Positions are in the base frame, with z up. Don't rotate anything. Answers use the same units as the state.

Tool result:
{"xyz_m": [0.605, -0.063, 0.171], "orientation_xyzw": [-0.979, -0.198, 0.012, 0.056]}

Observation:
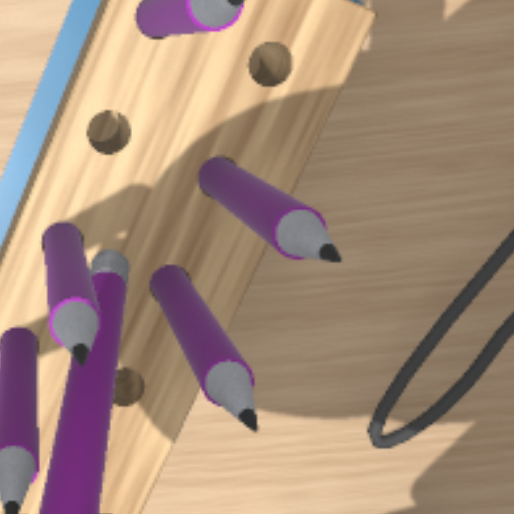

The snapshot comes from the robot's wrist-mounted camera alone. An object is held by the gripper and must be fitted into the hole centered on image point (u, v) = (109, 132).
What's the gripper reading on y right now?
-0.063 m
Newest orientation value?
[-0.979, -0.198, 0.012, 0.056]
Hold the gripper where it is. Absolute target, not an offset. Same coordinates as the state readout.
[0.605, -0.063, 0.171]
